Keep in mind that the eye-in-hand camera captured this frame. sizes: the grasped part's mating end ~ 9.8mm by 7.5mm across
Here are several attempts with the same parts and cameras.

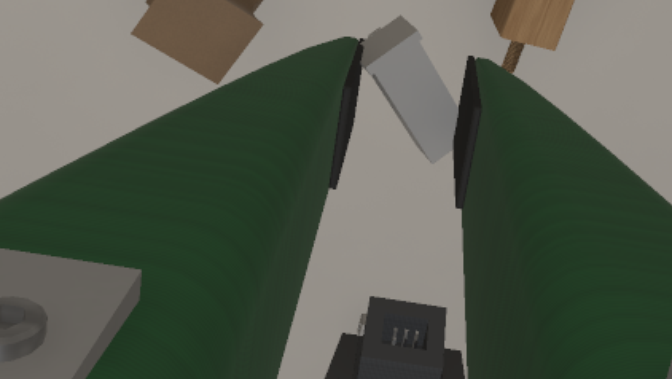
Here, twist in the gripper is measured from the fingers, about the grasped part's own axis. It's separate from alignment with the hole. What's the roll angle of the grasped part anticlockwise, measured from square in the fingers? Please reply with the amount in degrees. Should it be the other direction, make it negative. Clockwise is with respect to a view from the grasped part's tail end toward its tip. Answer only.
+31.7
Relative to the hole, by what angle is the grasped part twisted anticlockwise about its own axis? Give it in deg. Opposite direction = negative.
+31.3
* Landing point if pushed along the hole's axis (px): [406, 318]

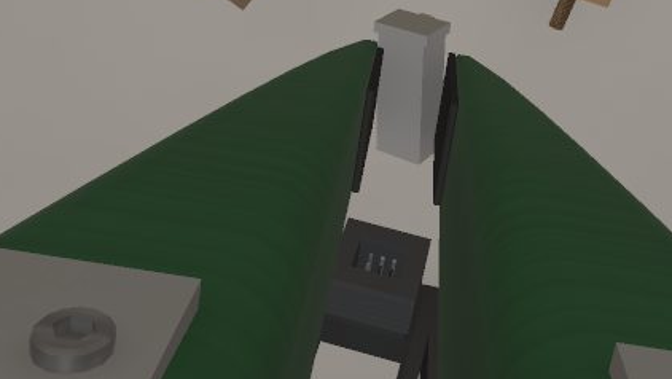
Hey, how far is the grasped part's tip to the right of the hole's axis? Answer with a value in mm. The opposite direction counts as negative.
+2
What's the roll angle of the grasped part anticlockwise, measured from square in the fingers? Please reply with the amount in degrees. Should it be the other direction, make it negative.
-30.3
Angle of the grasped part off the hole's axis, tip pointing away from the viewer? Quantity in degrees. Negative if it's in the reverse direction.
-13.7
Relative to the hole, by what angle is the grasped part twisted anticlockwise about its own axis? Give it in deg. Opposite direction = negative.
-21.7
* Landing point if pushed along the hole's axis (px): [391, 241]

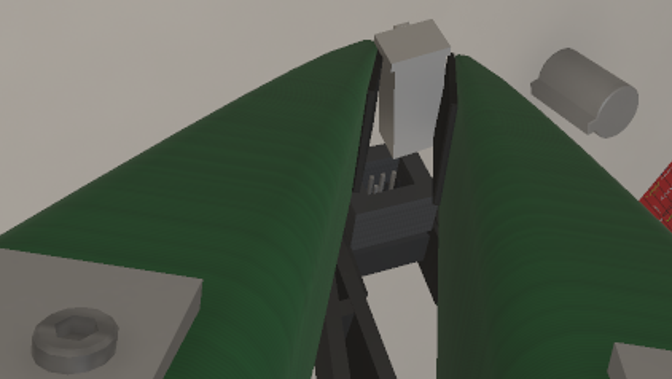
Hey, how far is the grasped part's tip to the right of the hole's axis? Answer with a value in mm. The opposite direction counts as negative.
+3
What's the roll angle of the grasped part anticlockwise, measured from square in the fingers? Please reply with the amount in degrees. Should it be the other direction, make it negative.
+29.1
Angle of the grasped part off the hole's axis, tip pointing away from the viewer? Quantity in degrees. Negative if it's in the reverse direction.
+4.8
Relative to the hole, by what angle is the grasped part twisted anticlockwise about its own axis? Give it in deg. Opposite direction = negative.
+0.5
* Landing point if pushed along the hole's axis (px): [400, 179]

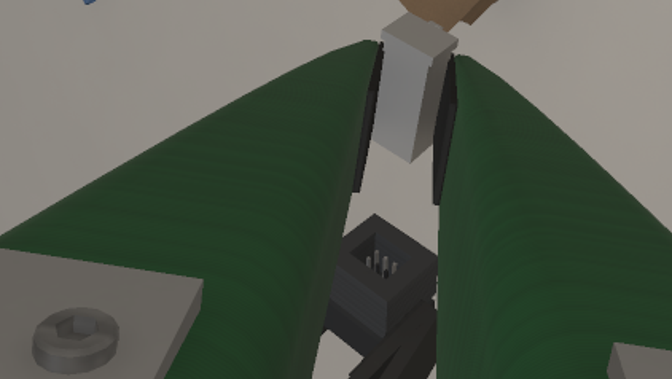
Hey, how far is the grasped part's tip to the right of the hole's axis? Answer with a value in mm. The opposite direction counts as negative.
+3
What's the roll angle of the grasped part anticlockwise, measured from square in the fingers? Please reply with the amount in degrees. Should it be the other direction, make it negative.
-31.5
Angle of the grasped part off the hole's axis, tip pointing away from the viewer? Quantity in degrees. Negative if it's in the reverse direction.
+3.9
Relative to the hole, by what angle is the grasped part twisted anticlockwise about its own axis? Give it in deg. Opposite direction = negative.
+4.7
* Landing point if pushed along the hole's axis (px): [395, 241]

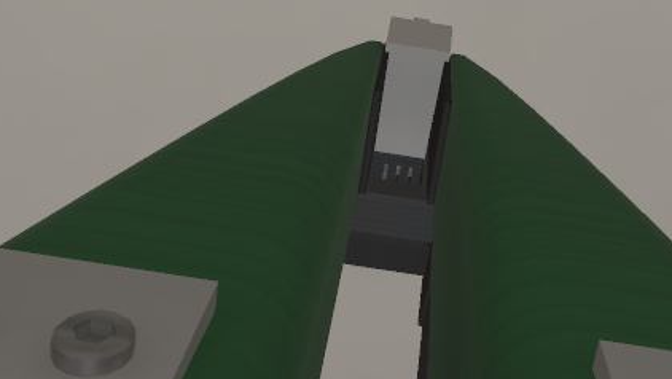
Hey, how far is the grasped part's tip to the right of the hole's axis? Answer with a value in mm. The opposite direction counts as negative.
0
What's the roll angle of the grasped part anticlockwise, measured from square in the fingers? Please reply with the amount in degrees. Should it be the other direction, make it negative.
0.0
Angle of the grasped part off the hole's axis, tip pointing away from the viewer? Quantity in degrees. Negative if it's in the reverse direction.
0.0
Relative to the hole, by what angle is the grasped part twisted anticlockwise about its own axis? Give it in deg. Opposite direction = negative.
0.0
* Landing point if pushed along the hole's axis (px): [397, 166]

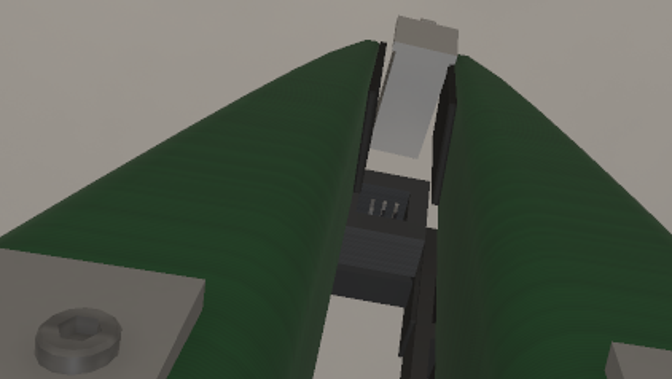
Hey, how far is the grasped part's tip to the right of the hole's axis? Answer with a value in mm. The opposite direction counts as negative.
-1
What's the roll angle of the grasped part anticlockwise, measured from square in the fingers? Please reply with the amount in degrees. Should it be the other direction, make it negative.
+0.9
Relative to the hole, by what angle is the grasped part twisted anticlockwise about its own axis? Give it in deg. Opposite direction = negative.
+0.9
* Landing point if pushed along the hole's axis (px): [381, 196]

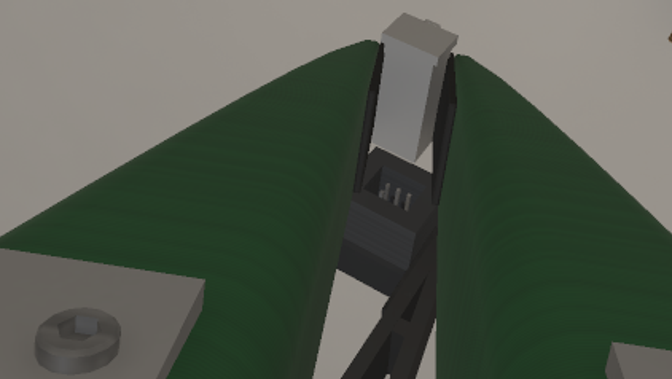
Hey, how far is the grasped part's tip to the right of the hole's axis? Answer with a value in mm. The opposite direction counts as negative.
0
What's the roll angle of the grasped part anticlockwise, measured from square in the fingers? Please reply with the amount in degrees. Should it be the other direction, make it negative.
-23.6
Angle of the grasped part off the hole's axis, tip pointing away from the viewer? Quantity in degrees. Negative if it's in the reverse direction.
+0.2
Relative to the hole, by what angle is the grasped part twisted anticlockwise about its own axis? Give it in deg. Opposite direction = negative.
0.0
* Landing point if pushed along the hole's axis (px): [393, 186]

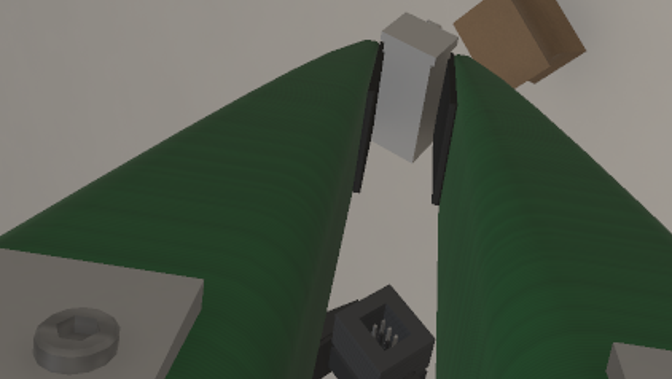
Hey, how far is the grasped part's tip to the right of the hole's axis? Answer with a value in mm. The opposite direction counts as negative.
-4
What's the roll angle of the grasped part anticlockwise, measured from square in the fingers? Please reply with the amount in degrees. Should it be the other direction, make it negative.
-27.6
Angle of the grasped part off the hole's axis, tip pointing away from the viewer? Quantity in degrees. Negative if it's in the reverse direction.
0.0
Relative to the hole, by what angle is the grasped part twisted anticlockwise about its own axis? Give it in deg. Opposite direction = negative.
+19.9
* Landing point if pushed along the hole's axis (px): [368, 328]
